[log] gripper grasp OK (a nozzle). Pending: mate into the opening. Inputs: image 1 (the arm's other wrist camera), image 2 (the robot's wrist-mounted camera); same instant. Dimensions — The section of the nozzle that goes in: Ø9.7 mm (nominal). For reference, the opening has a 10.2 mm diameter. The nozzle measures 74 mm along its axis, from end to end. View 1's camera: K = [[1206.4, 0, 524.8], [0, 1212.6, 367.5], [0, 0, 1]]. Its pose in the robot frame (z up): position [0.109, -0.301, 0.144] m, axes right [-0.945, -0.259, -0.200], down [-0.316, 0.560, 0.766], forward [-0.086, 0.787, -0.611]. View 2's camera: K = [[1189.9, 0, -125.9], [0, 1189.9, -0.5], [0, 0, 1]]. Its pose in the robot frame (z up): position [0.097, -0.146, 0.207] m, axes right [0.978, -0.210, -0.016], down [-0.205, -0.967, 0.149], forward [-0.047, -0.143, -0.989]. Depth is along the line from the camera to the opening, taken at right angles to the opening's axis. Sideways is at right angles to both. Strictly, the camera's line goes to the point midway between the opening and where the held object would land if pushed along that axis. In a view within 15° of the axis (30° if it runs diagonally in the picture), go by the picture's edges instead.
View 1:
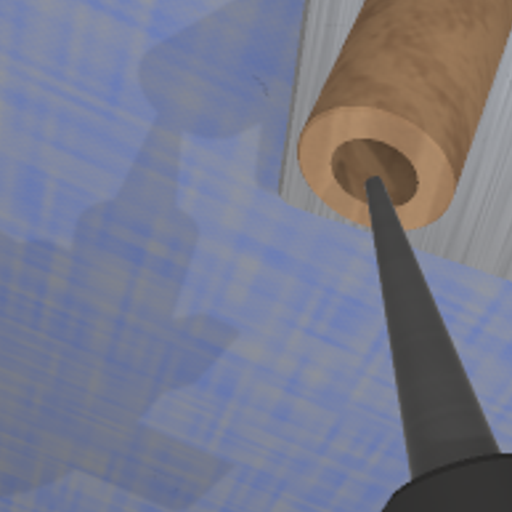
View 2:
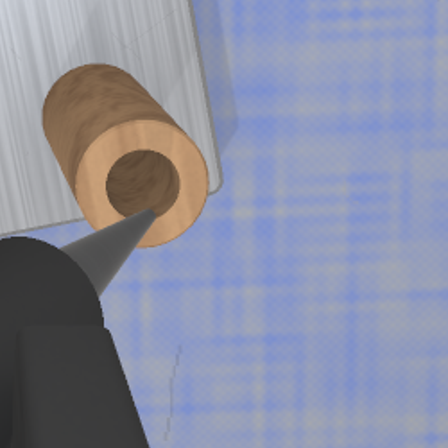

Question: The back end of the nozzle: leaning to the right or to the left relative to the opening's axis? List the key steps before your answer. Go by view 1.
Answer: Tip at x=373, y=181
30 mm back along its center line: x=445, y=428
If it were straight, that would be at x=284, y=397
The difference has a component of 162.7 px to the right
At about 10.39 px/mm, that's 162.7 / 10.39 = 15.7 mm
Its back end leans asin(15.7 / 30) = 32° that way, so its tip points to the left
So: Right
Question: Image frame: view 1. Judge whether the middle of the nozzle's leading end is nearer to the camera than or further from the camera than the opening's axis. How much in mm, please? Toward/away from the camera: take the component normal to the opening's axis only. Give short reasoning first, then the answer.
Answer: View 1: tip at x=373, y=181, opening at x=374, y=173
View 2: tip at x=149, y=215, opening at x=142, y=185
Let g be the gap along the axis, d the offset away from view 1's camera, and s the offset to the right in view 1
s ≈ 0.2 mm
In view 1 it looks 0.8 mm out along the axis: 0.72 g + 0.69 d = 0.8
In view 2 it looks 3.8 mm out along the axis: 0.36 g - 0.82 d - 0.45 s = 3.8
Solving: g = 4.0 mm, d = -3.0 mm
So: Nearer, 3.0 mm
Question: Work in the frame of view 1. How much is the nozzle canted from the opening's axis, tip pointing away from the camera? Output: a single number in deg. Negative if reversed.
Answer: -3
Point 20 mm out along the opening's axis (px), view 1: x=320, y=304
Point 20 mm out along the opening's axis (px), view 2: x=176, y=235
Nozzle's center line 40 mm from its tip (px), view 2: x=20, y=320
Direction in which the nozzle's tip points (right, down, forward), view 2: [0.54, -0.13, 0.83]
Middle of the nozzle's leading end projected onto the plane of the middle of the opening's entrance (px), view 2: x=142, y=206
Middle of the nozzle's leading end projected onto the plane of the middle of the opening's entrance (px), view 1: x=383, y=157
